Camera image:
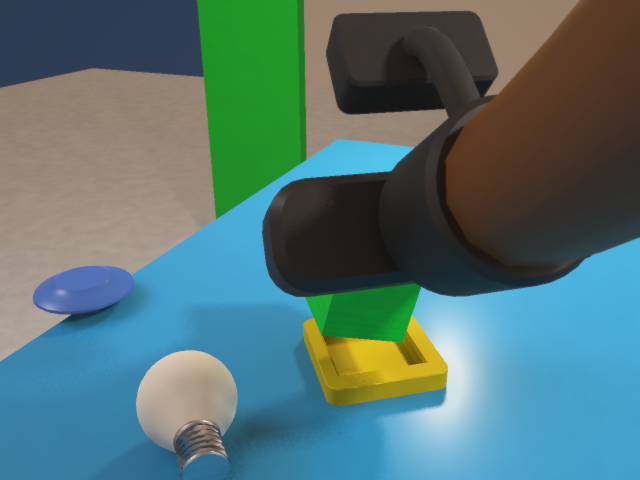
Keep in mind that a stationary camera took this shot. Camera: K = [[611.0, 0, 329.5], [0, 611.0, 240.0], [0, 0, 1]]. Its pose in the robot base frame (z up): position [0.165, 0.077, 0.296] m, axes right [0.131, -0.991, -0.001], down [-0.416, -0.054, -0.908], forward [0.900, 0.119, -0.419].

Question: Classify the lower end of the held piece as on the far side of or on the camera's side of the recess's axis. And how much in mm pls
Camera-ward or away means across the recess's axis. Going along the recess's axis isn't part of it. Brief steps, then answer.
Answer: Lower end at x=350, y=316, recess at x=369, y=343
Gap along the axis ≈ 28.4 mm
Pushed straight in, it lands at x=350, y=350
Its miss has a component of 8.3 px towards the camera
Scale that way ≈ 0.8 px/mm
Offset = 8.3 / 0.8 = 10.4 mm
=> camera's side, 10.4 mm
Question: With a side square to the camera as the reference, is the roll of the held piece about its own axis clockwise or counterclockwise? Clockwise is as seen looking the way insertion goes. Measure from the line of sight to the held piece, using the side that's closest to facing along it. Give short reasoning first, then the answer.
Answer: Across its lower end, its midline runs from x=311, y=312 to x=388, y=320
Square to the camera, that would run from x=311, y=304 to x=390, y=328
So it's rolled about 24° counterclockwise
=> counterclockwise
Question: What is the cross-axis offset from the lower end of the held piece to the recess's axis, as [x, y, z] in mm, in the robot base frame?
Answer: [11.4, -12.8, 0.0]
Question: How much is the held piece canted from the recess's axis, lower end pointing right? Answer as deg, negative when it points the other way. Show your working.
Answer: Lower end at x=350, y=316
10 mm back along its center line: x=354, y=304
If it were straight, that would be at x=351, y=304
The difference has a component of 3.5 px right
At about 1.46 px/mm, that's 3.5 / 1.46 = 2.4 mm
Its top leans asin(2.4 / 10) = 14° that way, so its lower end points left
=> -14
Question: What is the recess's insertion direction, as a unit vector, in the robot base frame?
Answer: [0.00, 0.00, -1.00]
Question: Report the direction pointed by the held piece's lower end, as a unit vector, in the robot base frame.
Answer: [-0.10, 0.24, -0.97]
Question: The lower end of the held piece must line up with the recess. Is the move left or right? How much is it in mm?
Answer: right, 13.6 mm
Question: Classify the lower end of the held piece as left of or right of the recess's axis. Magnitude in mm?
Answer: left, 13.6 mm
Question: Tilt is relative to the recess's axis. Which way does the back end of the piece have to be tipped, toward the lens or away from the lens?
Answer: Toward the lens
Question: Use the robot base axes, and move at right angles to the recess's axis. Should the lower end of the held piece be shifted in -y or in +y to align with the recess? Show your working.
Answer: Move right ≈ 13.6 mm, along [0.07, -1.00, 0.00]
Move away from the camera ≈ 10.4 mm, along [1.00, 0.07, 0.00]
y: 13.6 × -1.0 + 10.4 × 0.07 = -12.9 mm
=> -y
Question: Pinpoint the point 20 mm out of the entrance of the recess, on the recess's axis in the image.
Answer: x=370, y=319
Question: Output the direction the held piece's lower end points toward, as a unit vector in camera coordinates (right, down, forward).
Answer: [-0.25, 0.91, 0.34]
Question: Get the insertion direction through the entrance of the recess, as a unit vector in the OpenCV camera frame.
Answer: [0.00, 0.91, 0.42]
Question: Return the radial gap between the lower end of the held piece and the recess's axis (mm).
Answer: 17.1 mm
